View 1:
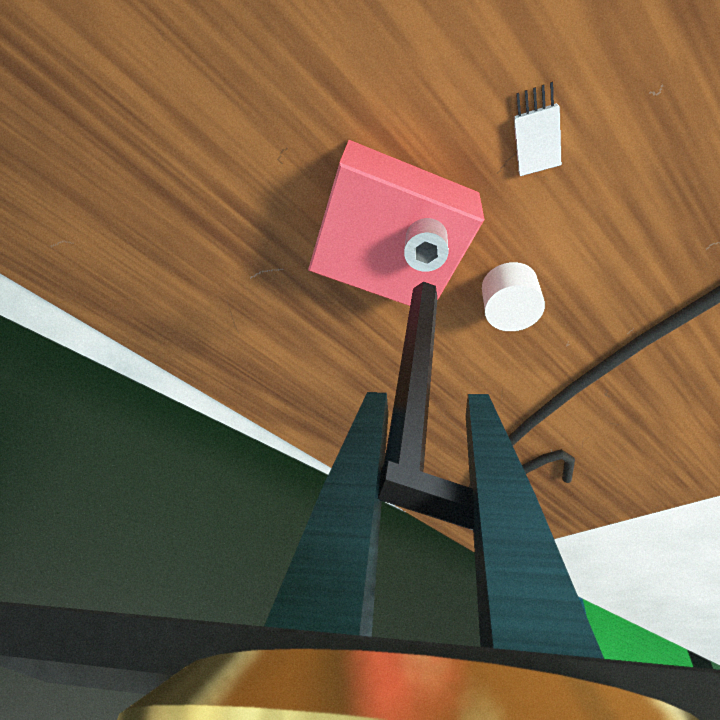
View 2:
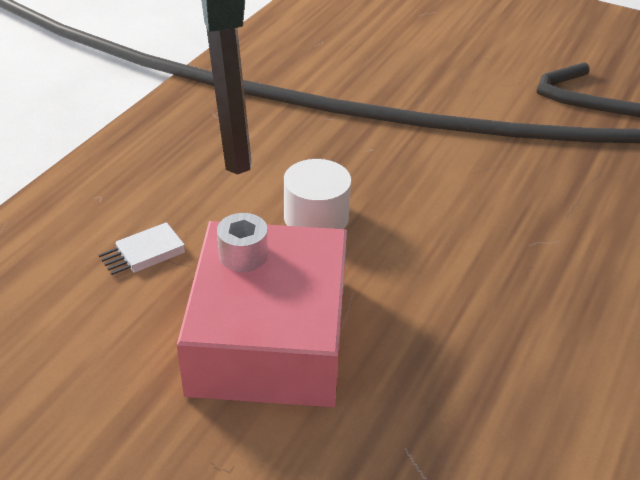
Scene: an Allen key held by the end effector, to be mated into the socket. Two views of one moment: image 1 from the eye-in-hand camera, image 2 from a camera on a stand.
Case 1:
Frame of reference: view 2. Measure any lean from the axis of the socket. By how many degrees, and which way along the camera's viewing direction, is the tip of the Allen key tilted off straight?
4.1° away from the camera
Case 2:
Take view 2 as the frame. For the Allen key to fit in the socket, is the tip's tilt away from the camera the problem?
Yes
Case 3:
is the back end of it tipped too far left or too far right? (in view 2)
left
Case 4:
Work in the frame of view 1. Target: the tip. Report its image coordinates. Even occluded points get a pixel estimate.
x=425, y=291
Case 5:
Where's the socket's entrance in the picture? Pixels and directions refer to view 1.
x=426, y=252
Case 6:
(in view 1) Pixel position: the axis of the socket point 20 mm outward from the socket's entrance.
x=425, y=286
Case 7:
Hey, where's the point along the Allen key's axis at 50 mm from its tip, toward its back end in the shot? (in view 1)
x=410, y=415
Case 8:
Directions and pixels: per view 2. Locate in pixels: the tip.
x=238, y=166
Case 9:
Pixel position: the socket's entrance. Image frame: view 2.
x=242, y=229
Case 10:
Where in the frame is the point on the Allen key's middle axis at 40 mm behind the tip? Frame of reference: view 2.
x=223, y=40
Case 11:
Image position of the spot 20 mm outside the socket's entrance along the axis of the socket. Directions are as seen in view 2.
x=239, y=174
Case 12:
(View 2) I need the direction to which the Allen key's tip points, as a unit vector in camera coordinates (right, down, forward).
[0.02, 0.69, 0.72]
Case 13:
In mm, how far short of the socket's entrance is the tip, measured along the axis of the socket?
22.8 mm
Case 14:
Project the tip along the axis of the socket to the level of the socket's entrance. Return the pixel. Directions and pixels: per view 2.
x=242, y=229
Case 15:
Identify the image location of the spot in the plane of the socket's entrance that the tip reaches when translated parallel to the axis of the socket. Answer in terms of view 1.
x=425, y=252
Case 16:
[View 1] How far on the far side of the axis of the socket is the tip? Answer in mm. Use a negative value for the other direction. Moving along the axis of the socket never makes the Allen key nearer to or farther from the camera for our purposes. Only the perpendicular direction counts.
0.0
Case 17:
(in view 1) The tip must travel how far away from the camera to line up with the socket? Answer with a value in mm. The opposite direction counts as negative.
0.0
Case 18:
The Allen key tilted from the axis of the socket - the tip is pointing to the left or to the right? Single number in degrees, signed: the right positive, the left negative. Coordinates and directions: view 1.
3.3
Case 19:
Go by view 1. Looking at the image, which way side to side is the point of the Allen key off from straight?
Right
